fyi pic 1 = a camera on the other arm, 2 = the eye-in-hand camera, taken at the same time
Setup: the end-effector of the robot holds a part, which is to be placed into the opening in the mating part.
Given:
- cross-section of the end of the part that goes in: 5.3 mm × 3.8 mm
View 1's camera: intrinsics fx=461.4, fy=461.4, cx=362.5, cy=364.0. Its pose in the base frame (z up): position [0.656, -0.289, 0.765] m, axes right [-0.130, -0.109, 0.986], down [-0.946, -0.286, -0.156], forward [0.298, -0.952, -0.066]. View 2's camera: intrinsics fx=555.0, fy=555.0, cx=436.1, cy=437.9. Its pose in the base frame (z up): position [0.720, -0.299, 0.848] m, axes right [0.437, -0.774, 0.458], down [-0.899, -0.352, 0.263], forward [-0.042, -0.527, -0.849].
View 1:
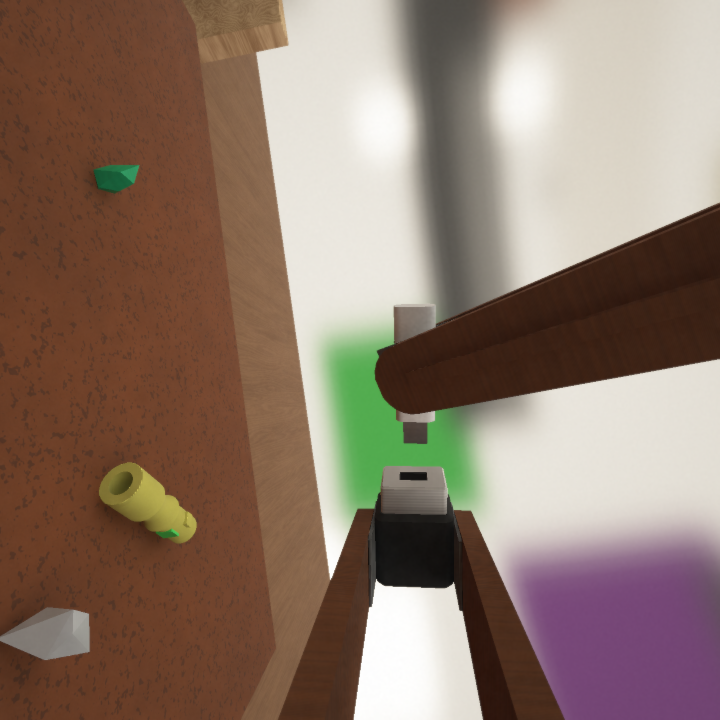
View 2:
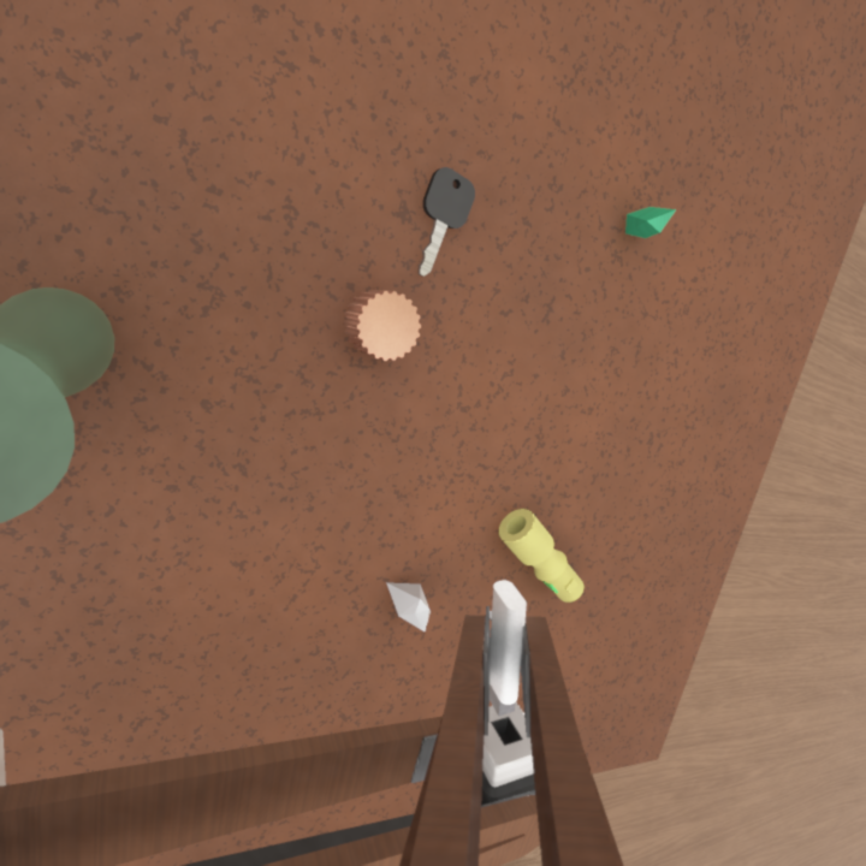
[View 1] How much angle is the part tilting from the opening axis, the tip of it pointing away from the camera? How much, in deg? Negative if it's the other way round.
7.2
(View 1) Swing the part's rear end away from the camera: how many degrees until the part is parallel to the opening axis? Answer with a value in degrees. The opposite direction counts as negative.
7.2
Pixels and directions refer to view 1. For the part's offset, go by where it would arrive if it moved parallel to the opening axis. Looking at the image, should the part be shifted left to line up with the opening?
Yes
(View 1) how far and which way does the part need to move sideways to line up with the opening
1 mm left
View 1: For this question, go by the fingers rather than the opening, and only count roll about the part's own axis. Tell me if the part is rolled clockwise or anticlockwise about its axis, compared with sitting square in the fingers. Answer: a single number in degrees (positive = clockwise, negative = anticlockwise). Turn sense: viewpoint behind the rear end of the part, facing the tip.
-26.4
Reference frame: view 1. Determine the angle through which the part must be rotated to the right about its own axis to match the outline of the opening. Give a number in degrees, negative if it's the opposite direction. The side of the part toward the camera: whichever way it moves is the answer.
2.6
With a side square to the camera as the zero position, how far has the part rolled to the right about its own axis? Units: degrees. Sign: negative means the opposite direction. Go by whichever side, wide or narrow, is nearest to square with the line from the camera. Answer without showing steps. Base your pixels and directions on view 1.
-1.8
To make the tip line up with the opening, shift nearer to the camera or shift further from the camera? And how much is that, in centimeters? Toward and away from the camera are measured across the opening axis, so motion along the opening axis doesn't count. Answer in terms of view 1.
further, 0.4 cm
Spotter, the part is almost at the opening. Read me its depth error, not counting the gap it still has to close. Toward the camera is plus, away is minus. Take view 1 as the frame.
+4 mm
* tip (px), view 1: (415, 440)
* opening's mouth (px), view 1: (413, 476)
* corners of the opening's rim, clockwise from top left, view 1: (400, 472), (425, 472), (426, 480), (400, 479)
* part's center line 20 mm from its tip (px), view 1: (414, 354)
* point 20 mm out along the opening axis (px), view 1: (412, 393)
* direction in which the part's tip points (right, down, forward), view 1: [0.04, 0.96, 0.27]
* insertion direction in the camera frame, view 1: [0.03, 0.99, 0.15]
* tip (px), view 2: (500, 704)
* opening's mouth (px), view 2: (506, 730)
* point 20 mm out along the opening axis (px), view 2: (522, 663)
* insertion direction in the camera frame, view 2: [-0.12, 0.92, 0.38]
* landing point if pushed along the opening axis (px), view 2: (493, 737)
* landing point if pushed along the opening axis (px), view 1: (416, 482)
